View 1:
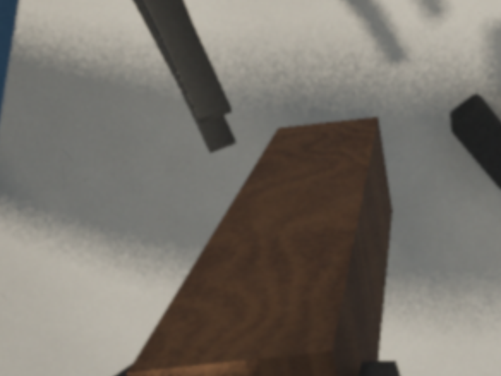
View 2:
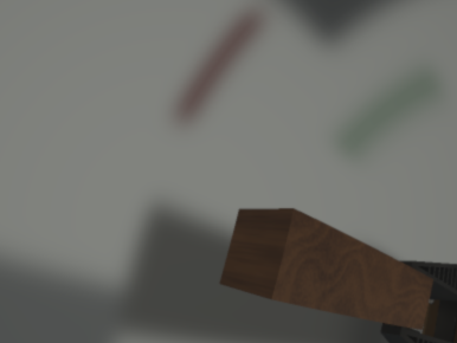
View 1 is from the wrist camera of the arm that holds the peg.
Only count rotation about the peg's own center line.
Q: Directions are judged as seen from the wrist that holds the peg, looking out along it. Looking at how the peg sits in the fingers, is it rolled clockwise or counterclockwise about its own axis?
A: Counterclockwise
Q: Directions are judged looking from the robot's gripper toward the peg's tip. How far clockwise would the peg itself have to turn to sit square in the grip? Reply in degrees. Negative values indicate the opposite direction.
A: 6
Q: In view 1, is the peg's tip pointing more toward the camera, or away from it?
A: Away
